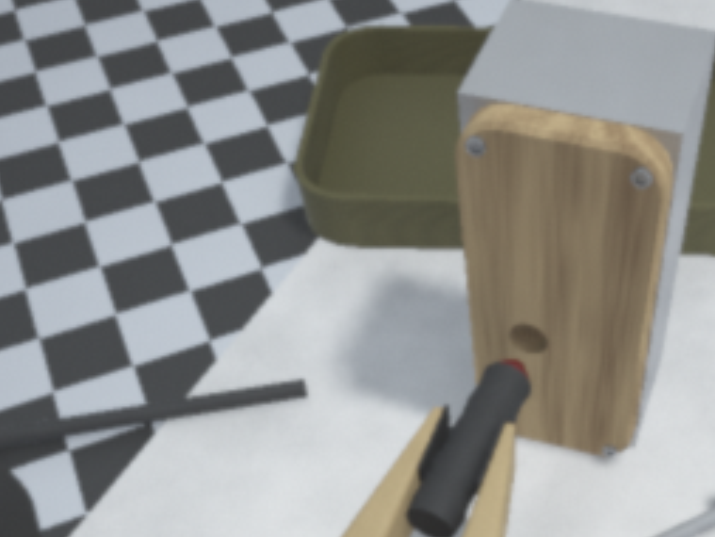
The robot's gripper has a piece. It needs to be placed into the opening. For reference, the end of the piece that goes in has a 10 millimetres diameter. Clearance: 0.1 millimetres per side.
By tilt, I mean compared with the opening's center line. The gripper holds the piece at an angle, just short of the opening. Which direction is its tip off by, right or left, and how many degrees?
Right, 5 degrees

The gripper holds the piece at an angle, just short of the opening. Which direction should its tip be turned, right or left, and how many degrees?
Left, 5 degrees

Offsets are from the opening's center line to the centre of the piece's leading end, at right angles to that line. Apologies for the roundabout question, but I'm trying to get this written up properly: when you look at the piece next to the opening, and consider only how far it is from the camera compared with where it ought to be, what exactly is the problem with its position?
It's too far from the camera

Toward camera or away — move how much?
2.3 mm toward the camera.
